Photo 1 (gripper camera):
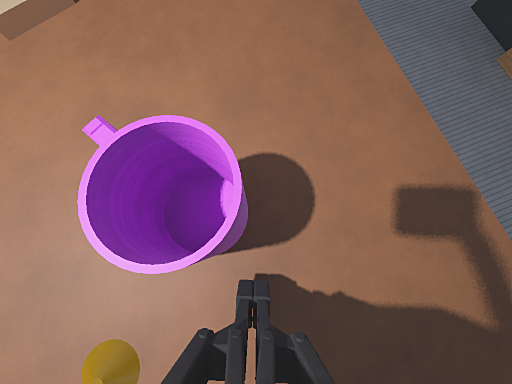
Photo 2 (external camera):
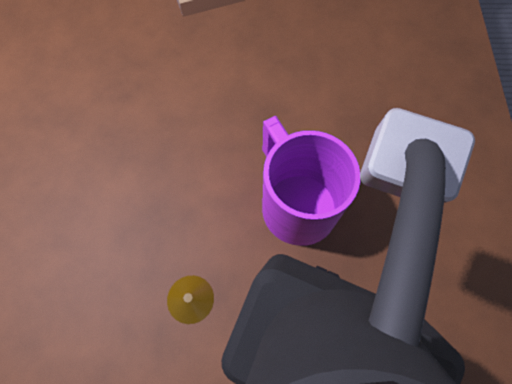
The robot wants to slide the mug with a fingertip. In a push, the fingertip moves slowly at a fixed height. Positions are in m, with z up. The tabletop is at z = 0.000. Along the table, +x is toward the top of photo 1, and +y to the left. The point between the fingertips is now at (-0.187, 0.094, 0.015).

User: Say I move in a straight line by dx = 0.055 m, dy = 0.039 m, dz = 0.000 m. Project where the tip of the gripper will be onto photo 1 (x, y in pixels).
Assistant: (202, 216)

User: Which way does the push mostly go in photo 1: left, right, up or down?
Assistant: up

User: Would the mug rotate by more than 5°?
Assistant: No.

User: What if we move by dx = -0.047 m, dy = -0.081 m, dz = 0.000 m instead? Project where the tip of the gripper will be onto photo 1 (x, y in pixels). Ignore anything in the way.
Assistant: (376, 370)

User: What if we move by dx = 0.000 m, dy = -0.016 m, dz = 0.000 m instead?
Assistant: (275, 294)

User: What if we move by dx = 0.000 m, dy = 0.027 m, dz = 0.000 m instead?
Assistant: (214, 294)
